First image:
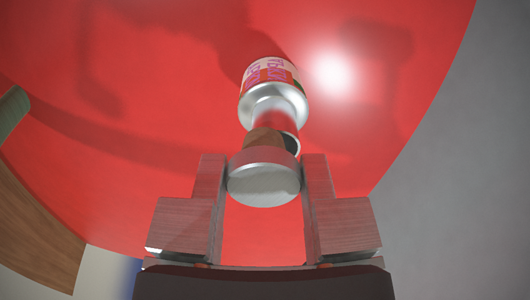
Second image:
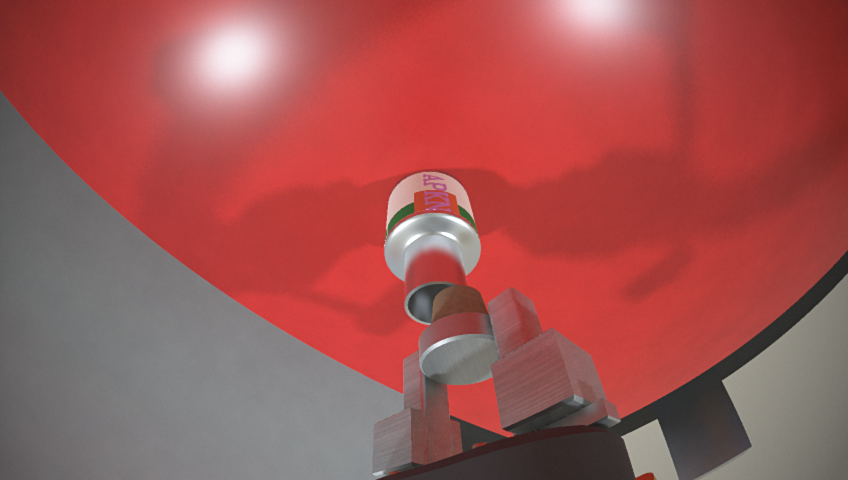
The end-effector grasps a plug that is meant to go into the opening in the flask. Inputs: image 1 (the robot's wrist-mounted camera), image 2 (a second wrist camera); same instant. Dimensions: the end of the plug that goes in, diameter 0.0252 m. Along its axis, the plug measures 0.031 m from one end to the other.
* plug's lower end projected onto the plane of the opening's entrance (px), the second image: [457, 302]
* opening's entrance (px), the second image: [437, 304]
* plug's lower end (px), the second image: [457, 302]
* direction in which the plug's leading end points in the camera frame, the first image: [0.00, -0.72, 0.69]
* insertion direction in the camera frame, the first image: [0.00, -0.72, 0.69]
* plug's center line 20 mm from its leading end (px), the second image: [463, 339]
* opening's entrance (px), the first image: [275, 149]
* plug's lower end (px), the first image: [263, 141]
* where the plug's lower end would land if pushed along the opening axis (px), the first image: [263, 141]
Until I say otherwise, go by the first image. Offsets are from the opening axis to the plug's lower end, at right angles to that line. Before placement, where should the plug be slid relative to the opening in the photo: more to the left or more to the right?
It should be slid more to the right.
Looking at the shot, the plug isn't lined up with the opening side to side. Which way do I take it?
Right
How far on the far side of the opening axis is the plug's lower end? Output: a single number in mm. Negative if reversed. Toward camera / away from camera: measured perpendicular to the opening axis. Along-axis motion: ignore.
-6.1
